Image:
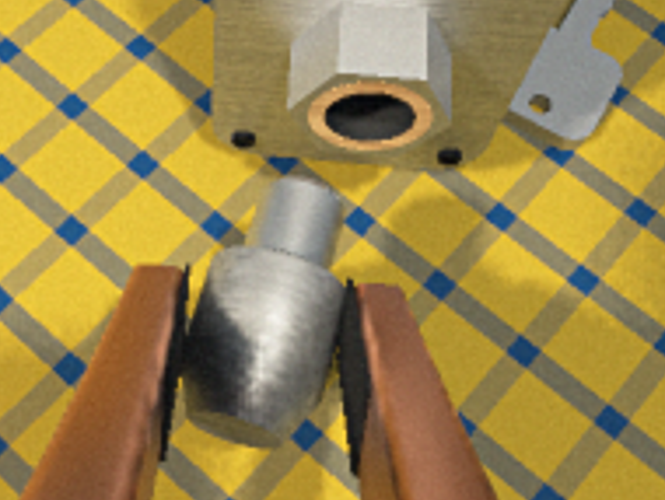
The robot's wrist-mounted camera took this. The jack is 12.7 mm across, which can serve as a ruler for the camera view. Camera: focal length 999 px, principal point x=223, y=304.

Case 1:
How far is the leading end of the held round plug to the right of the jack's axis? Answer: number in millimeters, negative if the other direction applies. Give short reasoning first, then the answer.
Leading end at x=306, y=193, jack at x=369, y=117
Gap along the axis ≈ 11.0 mm
Pushed straight in, it lands at x=310, y=124
Its miss has a component of 58.7 px left
Scale that way ≈ 7.19 px/mm
Offset = 58.7 / 7.19 = 8.2 mm
So: -8.2

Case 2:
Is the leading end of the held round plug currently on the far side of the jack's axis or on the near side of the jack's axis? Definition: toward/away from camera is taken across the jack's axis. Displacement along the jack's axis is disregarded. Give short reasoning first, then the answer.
Leading end at x=306, y=193, jack at x=369, y=117
Gap along the axis ≈ 11.0 mm
Pushed straight in, it lands at x=310, y=124
Its miss has a component of 8.0 px to the far side
Scale that way ≈ 3.89 px/mm
Offset = 8.0 / 3.89 = 2.1 mm
So: Far side

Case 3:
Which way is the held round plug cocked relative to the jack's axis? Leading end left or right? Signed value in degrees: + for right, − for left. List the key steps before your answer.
Leading end at x=306, y=193
30 mm back along its center line: x=245, y=393
If it were straight, that would be at x=294, y=403
The difference has a component of 48.6 px left
At about 7.91 px/mm, that's 48.6 / 7.91 = 6.1 mm
Its back end leans asin(6.1 / 30) = 12° that way, so its leading end points right
So: 12

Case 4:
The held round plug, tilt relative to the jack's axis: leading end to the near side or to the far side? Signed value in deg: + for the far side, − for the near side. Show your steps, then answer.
If it were straight, the held round plug would be seen about 62° from end-on
It's seen about 61° from end-on
Its back end leans 62 - 61 = 1° to the near side, so its leading end points to the far side
So: 1

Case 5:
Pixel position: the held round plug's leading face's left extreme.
x=276, y=186

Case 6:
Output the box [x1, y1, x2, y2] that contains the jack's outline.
[323, 91, 415, 141]

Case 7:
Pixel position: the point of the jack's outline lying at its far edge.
x=367, y=141

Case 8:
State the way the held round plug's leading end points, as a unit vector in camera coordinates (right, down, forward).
[0.29, -0.89, 0.36]

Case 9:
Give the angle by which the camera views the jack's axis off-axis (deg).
57°
